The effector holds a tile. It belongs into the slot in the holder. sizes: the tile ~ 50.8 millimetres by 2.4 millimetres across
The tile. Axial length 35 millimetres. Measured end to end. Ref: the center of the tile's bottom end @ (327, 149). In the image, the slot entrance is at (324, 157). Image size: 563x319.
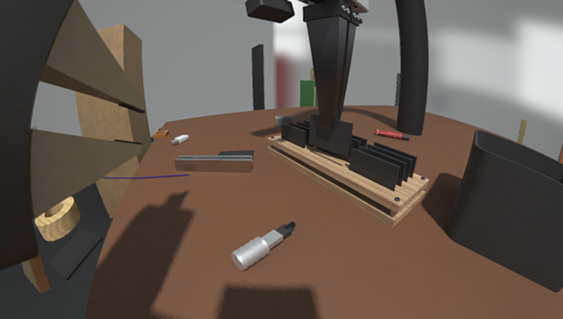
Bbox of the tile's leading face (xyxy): [308, 143, 348, 157]
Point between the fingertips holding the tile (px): (329, 127)
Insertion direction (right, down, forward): [0.01, 0.92, 0.38]
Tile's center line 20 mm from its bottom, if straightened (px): (329, 131)
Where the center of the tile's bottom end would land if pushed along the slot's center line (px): (327, 156)
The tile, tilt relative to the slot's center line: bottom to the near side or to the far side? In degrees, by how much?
Far side, 2.4°
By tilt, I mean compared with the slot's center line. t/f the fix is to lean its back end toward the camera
false
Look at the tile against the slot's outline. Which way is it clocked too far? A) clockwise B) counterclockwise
B
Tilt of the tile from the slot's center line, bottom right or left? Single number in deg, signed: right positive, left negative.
-1.7
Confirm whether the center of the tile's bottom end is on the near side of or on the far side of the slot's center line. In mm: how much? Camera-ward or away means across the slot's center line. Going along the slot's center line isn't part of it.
Hard to tell from this view: somewhere between 3.0 mm to the near side and 10.0 mm to the far side. I'd look again from closer, or from another side.
